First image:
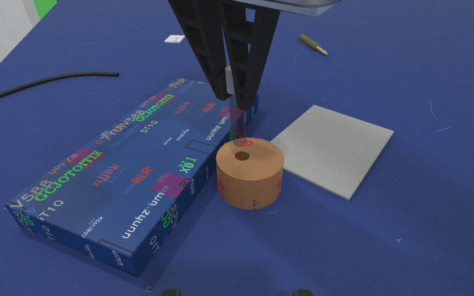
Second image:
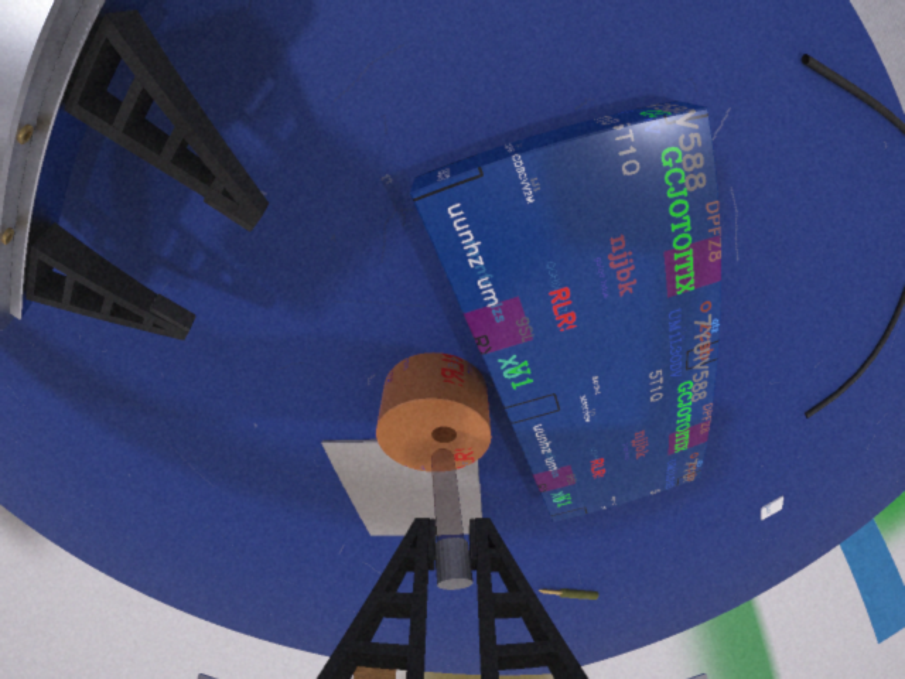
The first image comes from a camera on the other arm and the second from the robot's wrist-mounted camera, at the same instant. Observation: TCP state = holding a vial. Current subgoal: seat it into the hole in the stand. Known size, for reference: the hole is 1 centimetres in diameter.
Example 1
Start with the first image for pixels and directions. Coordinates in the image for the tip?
(239, 145)
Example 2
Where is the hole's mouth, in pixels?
(242, 155)
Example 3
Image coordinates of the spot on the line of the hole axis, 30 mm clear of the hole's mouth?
(242, 117)
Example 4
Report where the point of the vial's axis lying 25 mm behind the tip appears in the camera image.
(237, 110)
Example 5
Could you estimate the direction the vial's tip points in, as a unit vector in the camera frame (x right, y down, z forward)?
[0.06, 0.83, 0.55]
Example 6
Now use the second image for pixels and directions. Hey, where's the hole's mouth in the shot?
(444, 434)
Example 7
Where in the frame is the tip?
(442, 451)
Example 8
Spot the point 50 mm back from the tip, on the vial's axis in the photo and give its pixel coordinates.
(454, 581)
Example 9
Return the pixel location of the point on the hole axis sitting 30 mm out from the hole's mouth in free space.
(442, 501)
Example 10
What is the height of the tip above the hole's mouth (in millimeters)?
10 mm
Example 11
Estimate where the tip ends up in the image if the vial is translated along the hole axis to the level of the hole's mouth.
(442, 429)
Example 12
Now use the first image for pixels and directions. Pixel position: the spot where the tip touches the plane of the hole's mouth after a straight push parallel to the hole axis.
(239, 158)
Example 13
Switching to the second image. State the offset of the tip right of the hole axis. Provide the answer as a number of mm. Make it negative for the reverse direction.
-1
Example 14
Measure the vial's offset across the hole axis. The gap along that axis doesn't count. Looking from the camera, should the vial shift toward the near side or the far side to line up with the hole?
Far side
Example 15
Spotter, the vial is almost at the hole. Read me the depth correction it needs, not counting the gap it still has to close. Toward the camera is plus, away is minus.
-3 mm
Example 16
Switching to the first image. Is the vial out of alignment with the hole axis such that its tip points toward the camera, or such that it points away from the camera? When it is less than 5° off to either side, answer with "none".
none
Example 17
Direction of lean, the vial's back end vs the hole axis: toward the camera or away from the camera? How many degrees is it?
Away, 4°
